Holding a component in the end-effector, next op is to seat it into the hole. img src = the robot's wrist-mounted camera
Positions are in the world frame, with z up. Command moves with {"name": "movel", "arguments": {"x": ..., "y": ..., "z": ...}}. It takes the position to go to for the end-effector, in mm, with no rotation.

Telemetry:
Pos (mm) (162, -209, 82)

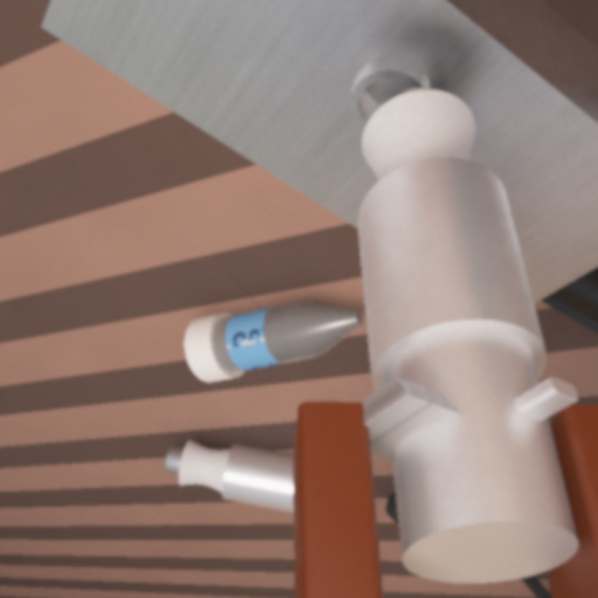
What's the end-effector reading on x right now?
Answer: 162 mm

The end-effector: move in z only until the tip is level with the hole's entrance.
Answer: {"name": "movel", "arguments": {"x": 162, "y": -209, "z": 81}}
